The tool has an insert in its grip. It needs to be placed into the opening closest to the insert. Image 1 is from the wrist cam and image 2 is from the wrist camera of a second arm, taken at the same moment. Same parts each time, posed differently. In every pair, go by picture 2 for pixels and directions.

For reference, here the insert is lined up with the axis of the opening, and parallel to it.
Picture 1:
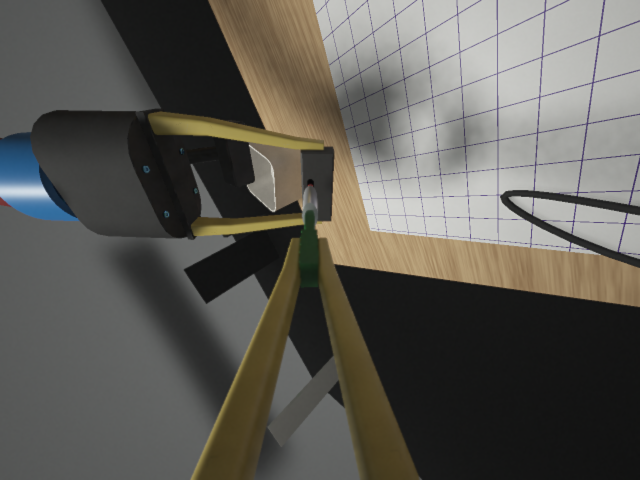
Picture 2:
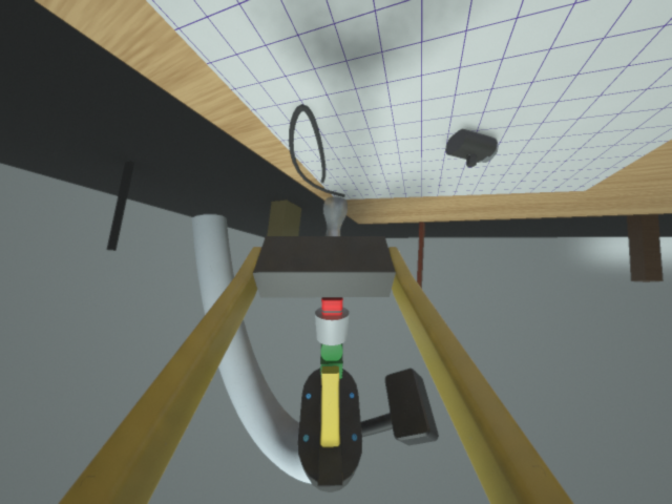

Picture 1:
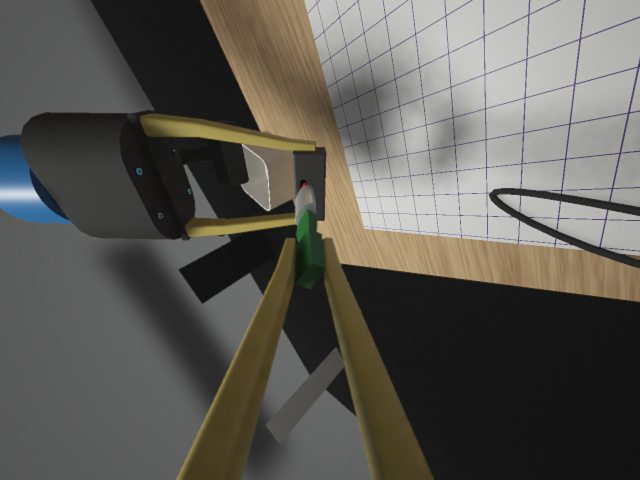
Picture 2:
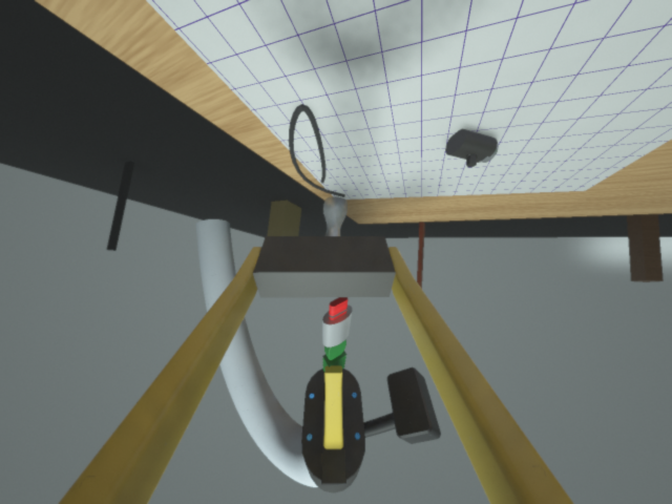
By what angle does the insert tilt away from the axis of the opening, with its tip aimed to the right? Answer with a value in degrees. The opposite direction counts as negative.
+1
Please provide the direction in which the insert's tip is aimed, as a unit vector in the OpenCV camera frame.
[0.04, -0.73, -0.68]
